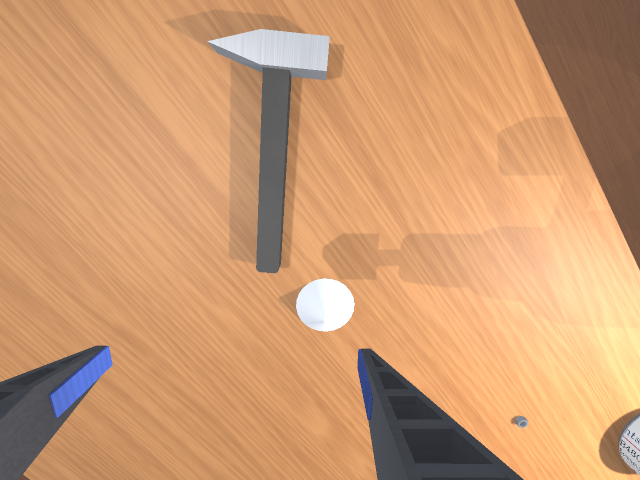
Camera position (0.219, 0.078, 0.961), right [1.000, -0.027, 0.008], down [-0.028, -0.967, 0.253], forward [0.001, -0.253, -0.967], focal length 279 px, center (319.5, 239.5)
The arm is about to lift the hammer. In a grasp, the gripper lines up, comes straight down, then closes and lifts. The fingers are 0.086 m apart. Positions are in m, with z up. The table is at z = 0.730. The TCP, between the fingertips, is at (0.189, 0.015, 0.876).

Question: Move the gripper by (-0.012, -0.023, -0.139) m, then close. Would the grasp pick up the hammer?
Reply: No

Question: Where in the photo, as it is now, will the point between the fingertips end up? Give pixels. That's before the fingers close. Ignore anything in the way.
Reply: (270, 273)
